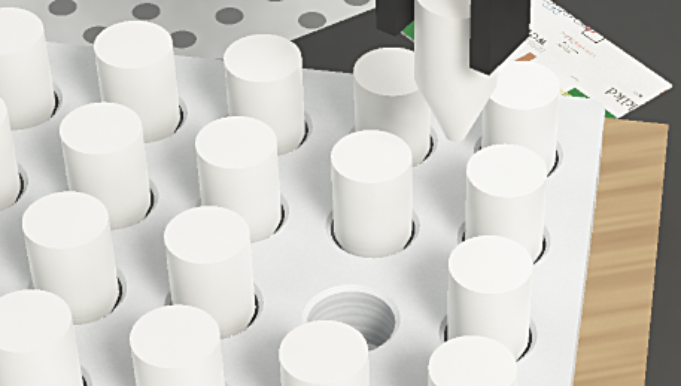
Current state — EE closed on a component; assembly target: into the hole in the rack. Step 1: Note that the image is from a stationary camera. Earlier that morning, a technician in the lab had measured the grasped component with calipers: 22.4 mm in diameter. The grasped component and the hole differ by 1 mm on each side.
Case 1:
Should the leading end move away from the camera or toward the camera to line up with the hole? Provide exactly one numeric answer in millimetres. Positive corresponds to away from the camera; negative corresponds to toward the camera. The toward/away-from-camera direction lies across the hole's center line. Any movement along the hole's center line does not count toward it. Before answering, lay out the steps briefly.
Leading end at (455, 134), hole at (351, 318)
Gap along the axis ≈ 41.2 mm
Pushed straight in, it lands at (453, 244)
Its miss has a component of 73.7 px away from the camera
Scale that way ≈ 2.5 px/mm
Offset = 73.7 / 2.5 = 29.5 mm
Final answer: -29.5

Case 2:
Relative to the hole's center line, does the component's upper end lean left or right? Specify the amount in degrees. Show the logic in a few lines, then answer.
Leading end at (455, 134)
30 mm back along its center line: (457, 47)
If it were straight, that would be at (456, 47)
The difference has a component of 0.5 px right
At about 3.84 px/mm, that's 0.5 / 3.84 = 0.1 mm
Its upper end leans asin(0.1 / 30) = 0° that way
Final answer: 0°
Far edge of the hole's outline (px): (351, 287)
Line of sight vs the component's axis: 49°
